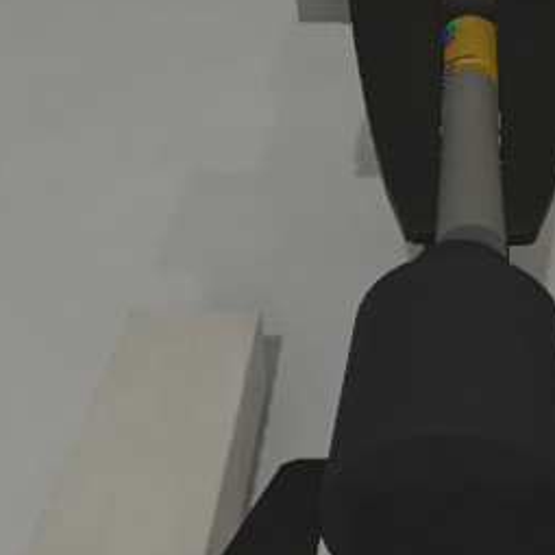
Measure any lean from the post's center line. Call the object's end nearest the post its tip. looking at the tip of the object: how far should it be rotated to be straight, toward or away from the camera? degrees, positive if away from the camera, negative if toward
-3°

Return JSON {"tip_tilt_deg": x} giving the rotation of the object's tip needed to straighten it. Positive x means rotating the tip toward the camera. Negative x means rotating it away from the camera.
{"tip_tilt_deg": 3}

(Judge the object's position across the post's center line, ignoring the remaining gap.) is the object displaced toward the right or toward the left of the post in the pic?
toward the left
